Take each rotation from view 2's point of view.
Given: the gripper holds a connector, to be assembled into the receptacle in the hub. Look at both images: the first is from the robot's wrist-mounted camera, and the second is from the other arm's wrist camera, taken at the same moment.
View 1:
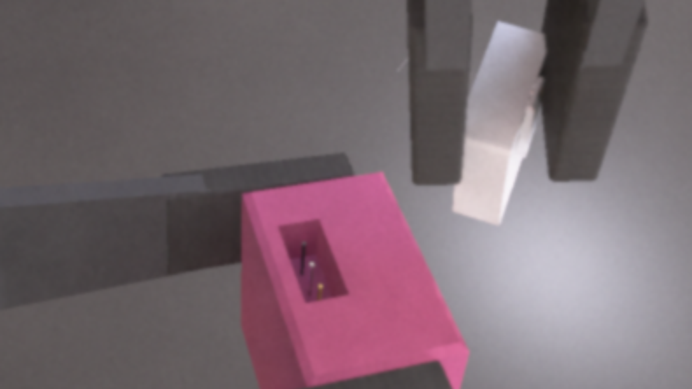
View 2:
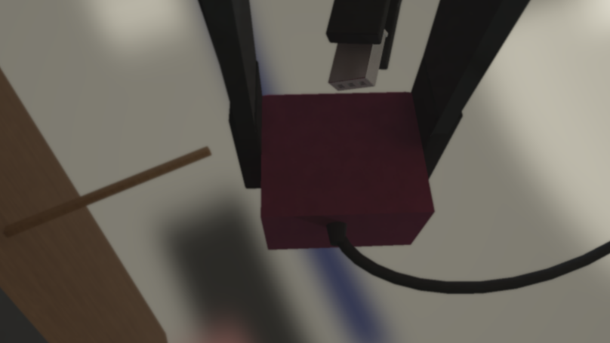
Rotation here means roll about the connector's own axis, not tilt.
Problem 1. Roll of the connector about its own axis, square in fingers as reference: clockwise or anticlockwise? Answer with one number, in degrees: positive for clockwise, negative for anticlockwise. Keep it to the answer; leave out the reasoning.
-21
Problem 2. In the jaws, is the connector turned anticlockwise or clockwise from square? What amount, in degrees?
21° anticlockwise
